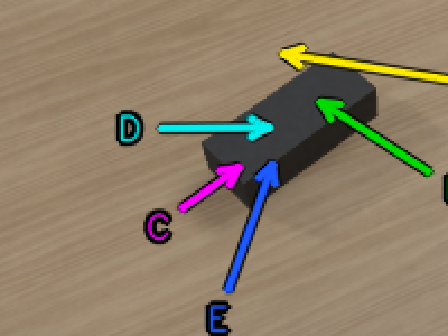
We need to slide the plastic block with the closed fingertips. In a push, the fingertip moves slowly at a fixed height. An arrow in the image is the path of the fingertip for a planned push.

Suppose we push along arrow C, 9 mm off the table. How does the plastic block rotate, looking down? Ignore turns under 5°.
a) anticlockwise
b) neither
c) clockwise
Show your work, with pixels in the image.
The push goes from (182, 208) to (238, 167).
In the image, it goes mostly right.
The center of mass is at (292, 128).
The push's line passes through the center of mass.
Pushing right, through the center of mass, slides it with almost no turn.
Answer: b
